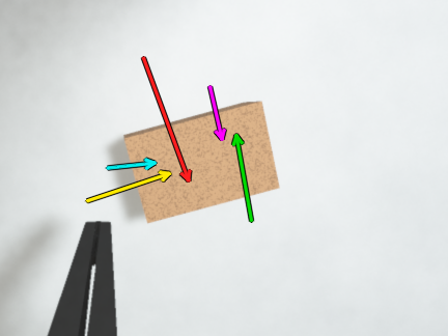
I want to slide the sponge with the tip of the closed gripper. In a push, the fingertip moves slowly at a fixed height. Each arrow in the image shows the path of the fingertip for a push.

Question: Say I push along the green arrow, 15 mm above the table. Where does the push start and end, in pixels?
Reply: From (251, 220) to (236, 135)

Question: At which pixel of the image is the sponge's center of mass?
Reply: (197, 160)

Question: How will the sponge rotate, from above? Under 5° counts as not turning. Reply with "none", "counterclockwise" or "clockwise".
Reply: counterclockwise
